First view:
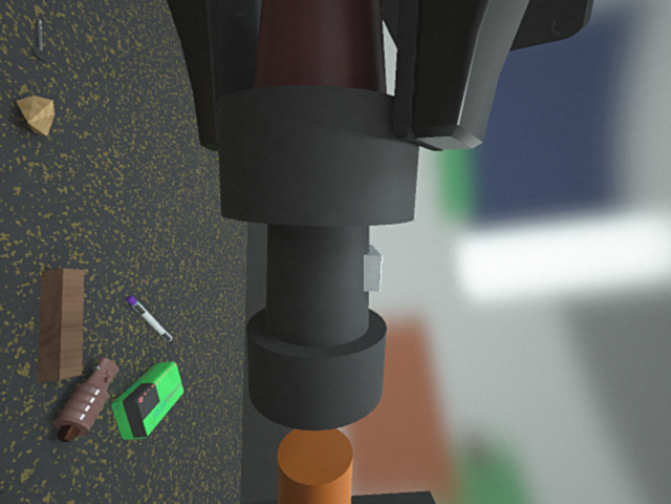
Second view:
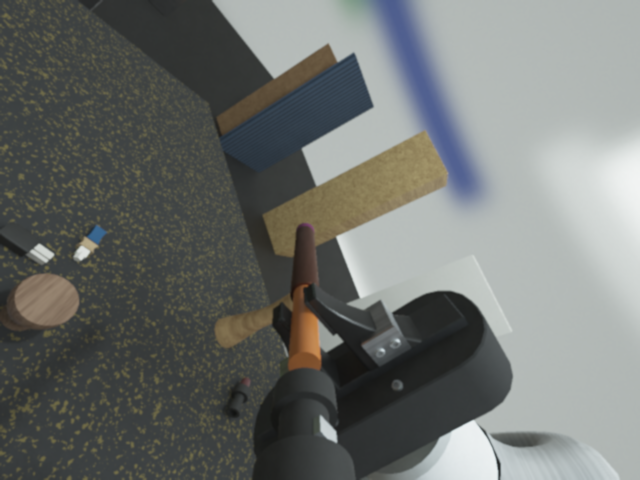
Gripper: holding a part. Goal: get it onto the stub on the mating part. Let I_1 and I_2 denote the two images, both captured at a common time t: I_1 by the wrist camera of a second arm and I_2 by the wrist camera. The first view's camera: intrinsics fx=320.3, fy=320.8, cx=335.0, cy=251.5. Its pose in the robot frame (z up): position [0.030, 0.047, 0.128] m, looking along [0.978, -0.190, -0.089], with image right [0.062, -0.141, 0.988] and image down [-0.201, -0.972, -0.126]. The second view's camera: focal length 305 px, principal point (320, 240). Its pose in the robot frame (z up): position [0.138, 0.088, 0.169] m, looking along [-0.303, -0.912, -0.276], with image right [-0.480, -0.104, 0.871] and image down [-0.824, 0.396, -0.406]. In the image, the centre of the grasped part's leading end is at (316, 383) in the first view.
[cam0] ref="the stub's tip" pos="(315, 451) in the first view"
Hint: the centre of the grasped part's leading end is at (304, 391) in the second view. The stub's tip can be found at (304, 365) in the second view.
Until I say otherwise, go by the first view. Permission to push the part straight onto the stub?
Yes. It's lined up and straight, so guide it straight on.
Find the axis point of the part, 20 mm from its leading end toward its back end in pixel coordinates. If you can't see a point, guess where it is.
(318, 248)
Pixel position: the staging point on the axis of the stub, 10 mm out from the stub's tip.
(316, 392)
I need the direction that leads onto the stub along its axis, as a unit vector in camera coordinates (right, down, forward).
[-0.03, 0.98, 0.20]
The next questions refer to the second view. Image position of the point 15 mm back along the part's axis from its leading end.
(304, 435)
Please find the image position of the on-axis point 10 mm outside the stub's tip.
(304, 387)
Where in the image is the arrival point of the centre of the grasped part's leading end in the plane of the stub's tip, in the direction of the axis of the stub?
(304, 365)
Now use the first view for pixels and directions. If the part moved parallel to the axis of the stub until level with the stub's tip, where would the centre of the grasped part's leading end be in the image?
(315, 451)
